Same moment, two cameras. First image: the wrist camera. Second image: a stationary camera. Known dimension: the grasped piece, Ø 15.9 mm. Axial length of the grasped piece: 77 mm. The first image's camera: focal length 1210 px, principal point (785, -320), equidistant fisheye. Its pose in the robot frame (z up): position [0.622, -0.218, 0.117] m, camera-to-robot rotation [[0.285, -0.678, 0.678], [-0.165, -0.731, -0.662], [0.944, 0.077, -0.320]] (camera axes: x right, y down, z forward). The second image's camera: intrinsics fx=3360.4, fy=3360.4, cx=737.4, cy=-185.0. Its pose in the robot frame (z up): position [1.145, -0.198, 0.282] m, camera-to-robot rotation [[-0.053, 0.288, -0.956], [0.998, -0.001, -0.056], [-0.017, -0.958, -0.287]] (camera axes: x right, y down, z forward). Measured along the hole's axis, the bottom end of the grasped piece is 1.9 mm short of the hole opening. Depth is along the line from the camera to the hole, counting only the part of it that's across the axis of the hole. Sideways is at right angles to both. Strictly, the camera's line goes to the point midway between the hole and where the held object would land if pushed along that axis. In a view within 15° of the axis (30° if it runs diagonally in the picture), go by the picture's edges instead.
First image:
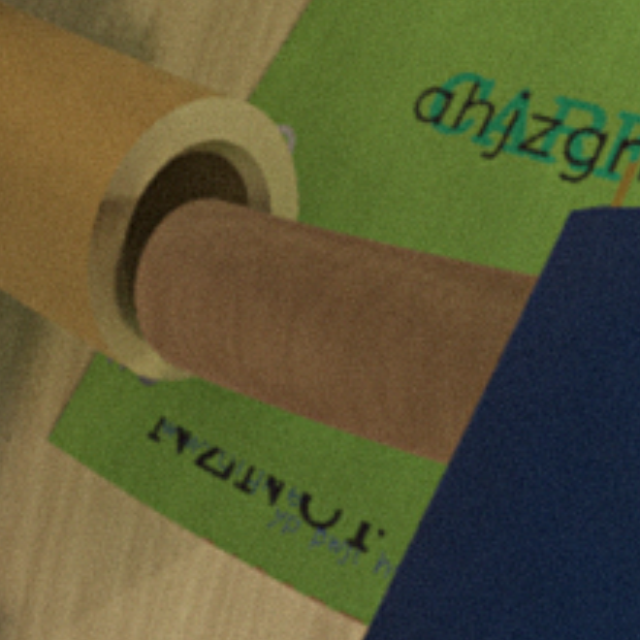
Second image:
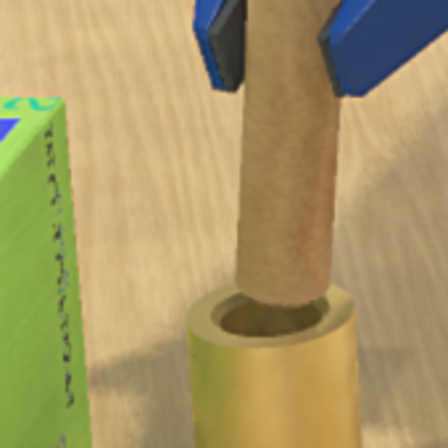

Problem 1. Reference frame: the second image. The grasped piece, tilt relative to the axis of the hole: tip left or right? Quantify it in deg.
Left, 6°
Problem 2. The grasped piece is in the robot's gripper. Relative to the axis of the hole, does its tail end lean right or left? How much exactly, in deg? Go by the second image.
Right, 6°
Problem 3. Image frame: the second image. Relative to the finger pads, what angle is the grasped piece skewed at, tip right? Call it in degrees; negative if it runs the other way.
-11
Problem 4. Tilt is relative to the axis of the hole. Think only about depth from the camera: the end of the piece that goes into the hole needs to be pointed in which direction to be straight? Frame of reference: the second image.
Toward the camera
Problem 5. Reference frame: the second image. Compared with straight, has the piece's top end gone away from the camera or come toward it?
Toward
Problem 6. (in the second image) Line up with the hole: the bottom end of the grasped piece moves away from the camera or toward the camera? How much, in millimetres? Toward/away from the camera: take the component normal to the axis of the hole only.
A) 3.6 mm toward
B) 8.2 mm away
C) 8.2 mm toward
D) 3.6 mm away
A
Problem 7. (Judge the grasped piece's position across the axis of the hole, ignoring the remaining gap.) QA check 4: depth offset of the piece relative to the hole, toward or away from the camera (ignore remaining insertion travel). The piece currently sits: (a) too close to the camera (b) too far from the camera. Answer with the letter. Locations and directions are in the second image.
b
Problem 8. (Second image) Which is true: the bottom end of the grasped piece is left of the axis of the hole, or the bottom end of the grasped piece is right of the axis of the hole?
Right
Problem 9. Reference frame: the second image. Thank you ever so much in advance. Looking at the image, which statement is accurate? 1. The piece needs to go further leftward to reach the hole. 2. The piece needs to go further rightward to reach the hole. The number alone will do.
1
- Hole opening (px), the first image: (201, 242)
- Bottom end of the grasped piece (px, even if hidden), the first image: (188, 280)
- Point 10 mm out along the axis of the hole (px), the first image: (282, 278)
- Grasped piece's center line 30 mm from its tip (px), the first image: (460, 363)
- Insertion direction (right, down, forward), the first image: [-0.94, -0.08, 0.32]
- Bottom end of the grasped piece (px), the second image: (282, 291)
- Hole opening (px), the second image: (270, 311)
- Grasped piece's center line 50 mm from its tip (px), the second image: (296, 22)
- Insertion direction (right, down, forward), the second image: [0.02, 0.96, 0.29]
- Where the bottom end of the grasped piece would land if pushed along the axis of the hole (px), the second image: (282, 301)
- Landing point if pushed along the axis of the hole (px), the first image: (173, 273)
